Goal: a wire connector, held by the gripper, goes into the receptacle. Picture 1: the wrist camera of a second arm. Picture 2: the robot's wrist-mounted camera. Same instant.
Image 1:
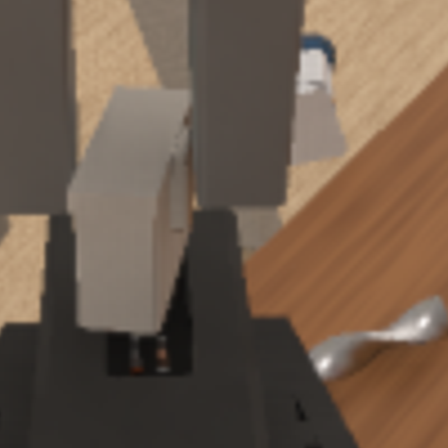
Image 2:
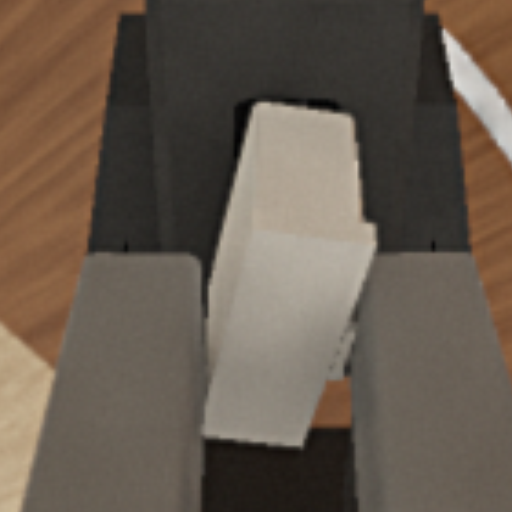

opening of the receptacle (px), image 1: [148, 310]
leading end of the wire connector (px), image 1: [138, 273]
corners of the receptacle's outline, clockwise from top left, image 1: [106, 253], [186, 250], [196, 375], [104, 377]
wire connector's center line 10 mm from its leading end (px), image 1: [135, 180]
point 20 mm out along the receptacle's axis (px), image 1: [142, 120]
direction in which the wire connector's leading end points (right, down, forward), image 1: [0.03, 0.95, 0.31]
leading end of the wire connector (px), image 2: [276, 208]
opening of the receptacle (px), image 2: [285, 203]
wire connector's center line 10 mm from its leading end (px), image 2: [278, 302]
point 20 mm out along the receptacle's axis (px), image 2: [291, 398]
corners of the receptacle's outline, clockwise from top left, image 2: [233, 99], [342, 99], [331, 293], [236, 293]
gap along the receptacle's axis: 2.8 mm
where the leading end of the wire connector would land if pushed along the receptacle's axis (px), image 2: [276, 184]
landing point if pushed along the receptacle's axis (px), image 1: [139, 298]
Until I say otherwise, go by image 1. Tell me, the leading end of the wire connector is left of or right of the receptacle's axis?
left
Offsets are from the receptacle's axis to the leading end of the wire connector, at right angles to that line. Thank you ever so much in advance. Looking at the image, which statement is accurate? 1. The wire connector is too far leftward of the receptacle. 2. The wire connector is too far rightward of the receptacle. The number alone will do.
1
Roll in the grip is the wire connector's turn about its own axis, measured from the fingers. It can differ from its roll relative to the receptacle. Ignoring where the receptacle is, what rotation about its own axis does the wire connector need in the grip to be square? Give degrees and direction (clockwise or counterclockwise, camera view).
11° counterclockwise
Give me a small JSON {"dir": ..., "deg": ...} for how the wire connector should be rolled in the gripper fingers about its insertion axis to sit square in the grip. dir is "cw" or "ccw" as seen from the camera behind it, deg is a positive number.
{"dir": "ccw", "deg": 11}
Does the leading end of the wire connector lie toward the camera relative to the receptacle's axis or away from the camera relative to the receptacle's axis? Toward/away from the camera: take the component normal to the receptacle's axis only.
away
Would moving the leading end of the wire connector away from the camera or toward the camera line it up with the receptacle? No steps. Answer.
toward
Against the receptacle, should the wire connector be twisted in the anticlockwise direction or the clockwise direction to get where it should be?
anticlockwise
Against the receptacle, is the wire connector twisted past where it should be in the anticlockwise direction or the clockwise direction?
clockwise
